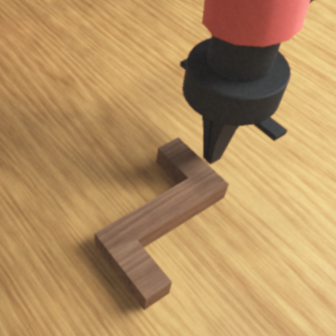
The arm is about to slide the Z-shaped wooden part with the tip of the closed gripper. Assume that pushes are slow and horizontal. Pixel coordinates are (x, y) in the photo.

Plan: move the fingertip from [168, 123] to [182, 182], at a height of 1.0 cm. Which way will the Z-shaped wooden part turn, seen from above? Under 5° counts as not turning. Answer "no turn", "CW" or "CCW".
CW
